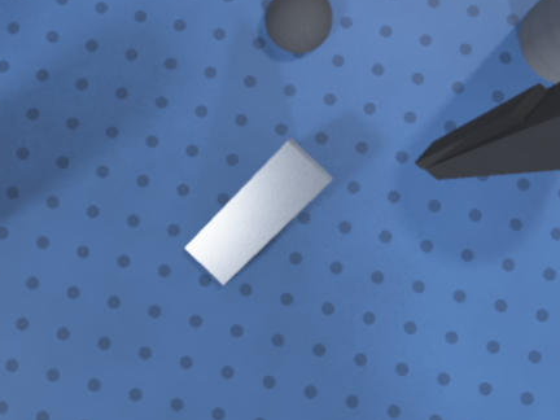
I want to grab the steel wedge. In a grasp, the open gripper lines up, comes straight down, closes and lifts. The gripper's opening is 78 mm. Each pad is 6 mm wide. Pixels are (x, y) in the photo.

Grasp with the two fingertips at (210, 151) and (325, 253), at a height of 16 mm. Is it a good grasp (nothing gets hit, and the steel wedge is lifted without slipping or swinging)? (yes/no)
yes
